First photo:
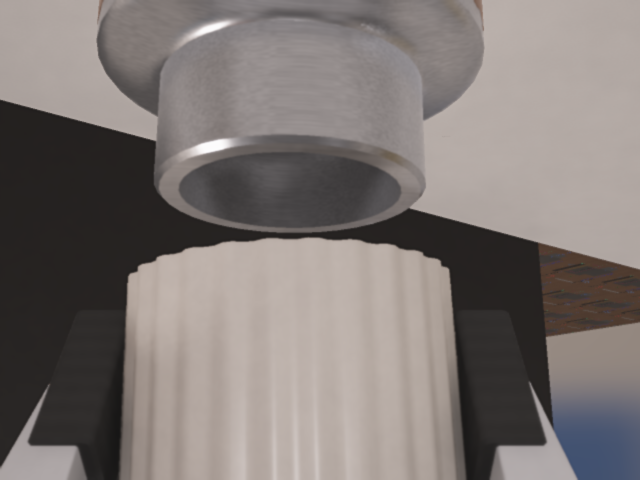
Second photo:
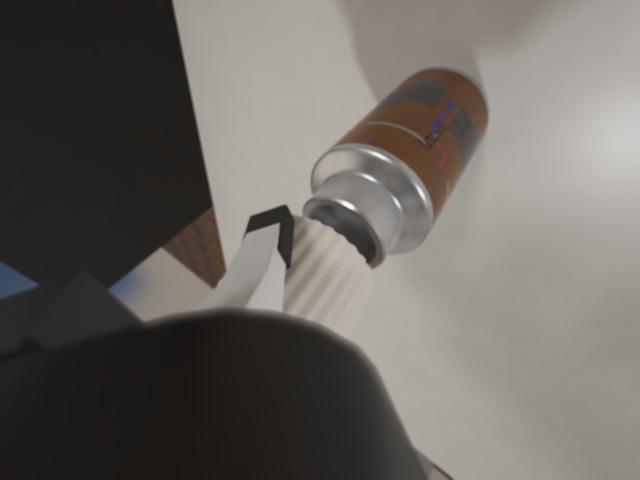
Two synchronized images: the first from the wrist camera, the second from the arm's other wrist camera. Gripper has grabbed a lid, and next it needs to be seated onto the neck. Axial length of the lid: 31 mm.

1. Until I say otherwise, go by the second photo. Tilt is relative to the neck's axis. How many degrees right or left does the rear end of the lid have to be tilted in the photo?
2° left.
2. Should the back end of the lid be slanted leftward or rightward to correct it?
It should be slanted leftward.
